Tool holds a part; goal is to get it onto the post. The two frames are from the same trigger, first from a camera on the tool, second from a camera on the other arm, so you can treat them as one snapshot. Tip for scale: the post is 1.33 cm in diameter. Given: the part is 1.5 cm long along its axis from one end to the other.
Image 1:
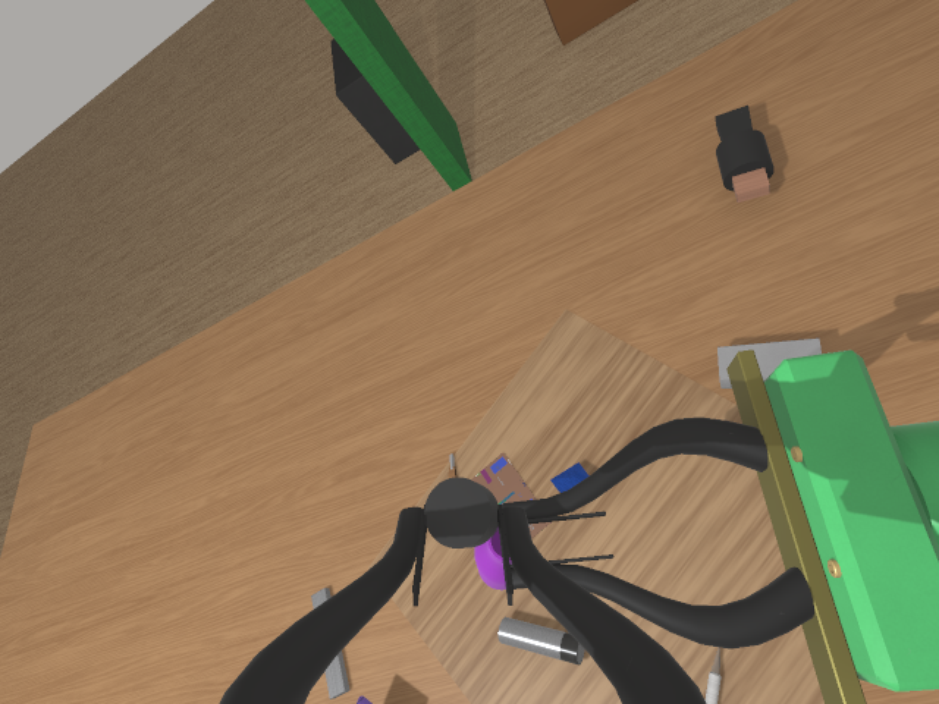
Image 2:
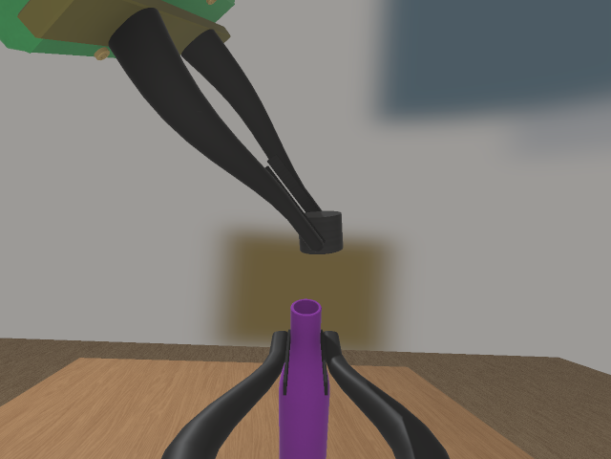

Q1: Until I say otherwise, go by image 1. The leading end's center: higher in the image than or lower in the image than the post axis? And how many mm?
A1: 5.3 mm higher
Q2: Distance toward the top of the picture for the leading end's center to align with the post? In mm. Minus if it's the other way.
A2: -5.3
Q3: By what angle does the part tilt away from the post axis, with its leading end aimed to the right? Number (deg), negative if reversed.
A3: 10
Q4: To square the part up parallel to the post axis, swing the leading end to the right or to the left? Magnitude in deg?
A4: 10 degrees left
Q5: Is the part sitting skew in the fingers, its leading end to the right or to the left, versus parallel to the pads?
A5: right
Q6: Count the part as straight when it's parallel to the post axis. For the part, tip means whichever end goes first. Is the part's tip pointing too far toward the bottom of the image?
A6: No
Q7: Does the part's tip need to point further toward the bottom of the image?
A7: Yes
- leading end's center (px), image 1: (468, 514)
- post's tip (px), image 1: (507, 540)
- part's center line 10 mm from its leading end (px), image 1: (461, 512)
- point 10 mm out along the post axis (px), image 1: (508, 537)
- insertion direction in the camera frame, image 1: [0.03, 0.42, 0.91]
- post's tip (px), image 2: (306, 306)
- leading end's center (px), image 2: (321, 249)
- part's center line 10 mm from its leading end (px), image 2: (320, 226)
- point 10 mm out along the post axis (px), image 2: (306, 286)
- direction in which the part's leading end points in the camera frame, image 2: [0.07, 0.98, 0.18]
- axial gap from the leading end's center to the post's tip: 22.1 mm
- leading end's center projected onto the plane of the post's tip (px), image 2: (319, 293)
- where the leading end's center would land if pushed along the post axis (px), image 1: (471, 524)
